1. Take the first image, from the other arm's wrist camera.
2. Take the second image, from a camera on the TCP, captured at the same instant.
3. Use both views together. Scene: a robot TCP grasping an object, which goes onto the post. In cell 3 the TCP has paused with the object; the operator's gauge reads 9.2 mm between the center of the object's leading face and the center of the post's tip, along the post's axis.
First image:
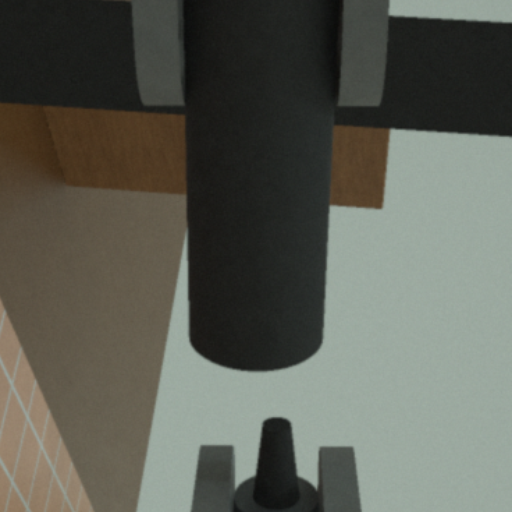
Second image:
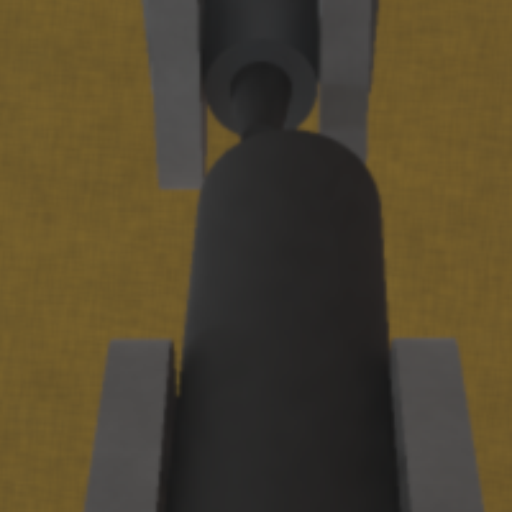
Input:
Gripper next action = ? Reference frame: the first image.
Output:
Swing the object's rear end 3° away from the viewer, pivoting on its leading end. Shift the object 2 mm to the right and 1 mm toward the viewer. Then slide it straight on.
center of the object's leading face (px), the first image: [255, 338]
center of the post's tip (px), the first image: [276, 424]
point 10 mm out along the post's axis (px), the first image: [277, 333]
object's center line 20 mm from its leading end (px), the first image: [259, 138]
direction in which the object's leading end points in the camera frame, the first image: [-0.01, 0.86, 0.51]
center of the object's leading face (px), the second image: [289, 210]
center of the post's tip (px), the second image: [260, 141]
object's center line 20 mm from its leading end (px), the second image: [286, 356]
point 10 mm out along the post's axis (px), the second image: [259, 208]
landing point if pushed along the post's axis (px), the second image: [288, 149]
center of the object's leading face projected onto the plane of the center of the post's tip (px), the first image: [256, 420]
